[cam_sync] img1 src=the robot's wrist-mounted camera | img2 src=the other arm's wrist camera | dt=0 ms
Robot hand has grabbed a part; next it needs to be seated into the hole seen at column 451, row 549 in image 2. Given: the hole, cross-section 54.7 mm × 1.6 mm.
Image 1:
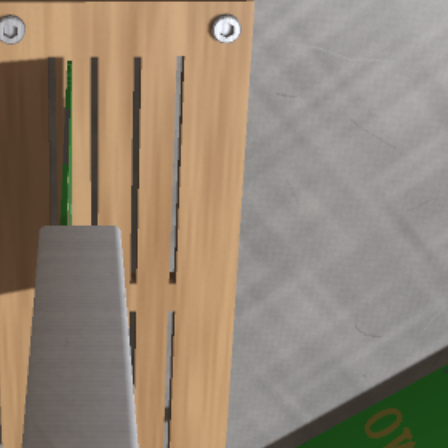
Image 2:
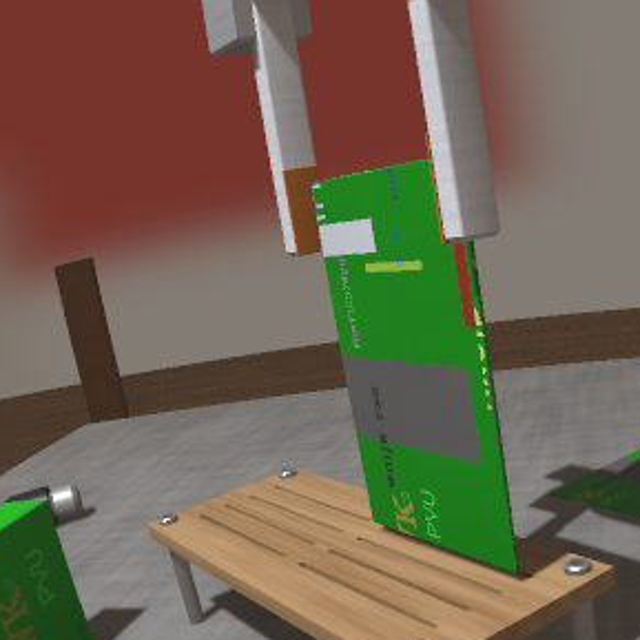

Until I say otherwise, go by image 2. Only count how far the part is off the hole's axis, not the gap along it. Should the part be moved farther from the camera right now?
Yes
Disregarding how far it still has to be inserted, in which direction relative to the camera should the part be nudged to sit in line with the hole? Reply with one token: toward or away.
away
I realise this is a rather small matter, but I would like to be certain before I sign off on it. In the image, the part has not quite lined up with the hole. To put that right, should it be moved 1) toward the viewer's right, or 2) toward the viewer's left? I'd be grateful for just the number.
1
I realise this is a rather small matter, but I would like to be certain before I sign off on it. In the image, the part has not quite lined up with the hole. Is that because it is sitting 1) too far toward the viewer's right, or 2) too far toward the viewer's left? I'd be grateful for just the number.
2
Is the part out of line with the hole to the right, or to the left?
left
